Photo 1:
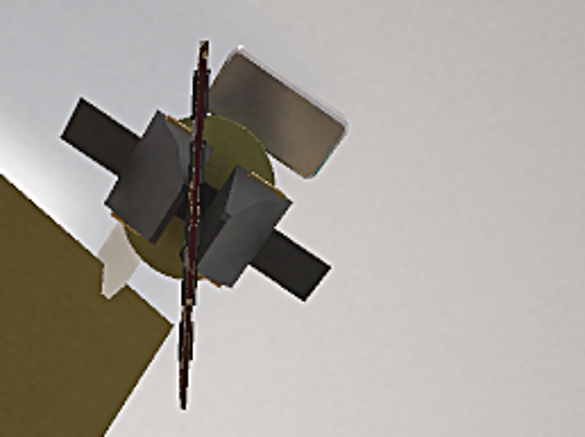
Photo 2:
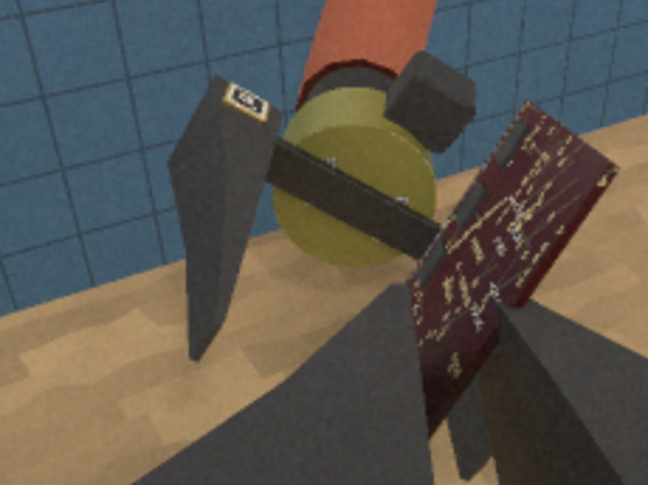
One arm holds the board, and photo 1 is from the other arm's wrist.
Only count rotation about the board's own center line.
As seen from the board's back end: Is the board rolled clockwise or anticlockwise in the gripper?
Clockwise
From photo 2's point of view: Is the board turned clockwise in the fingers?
Yes
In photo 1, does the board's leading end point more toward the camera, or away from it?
Toward
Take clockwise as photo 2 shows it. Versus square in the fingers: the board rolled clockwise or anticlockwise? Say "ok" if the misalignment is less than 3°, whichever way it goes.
Clockwise
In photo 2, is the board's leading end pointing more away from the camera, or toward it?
Away
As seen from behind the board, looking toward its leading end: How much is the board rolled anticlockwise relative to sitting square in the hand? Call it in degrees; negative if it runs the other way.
-32
